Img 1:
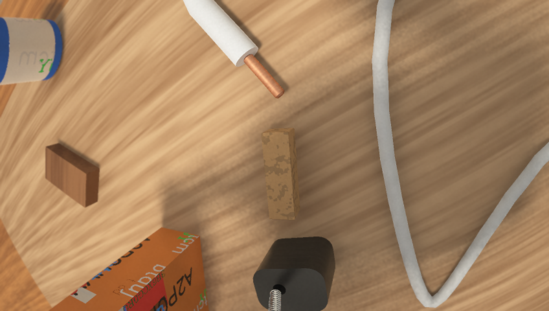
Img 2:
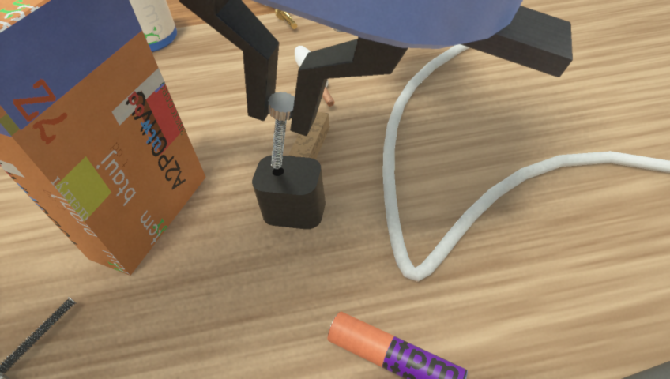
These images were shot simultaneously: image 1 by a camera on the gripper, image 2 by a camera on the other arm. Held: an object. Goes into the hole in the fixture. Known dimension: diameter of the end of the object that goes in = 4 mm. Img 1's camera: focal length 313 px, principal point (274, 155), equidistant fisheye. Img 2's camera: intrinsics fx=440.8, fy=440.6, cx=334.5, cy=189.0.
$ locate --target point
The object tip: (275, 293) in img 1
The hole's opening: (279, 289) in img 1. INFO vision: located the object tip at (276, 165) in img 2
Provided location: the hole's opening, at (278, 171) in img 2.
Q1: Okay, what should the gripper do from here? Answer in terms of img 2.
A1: Tilt the object's tail end 12 degrees to the left and 8 degrees away from the viewer, pivoting on its tip. Shift the object 0.1 cm toward the viewer. Then slide it straight in.
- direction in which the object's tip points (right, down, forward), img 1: [0.04, -0.23, 0.97]
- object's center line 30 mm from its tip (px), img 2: (282, 109)
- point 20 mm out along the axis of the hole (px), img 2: (269, 133)
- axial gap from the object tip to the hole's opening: 0.3 cm
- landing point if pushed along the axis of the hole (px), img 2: (277, 170)
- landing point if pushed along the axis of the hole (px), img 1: (277, 288)
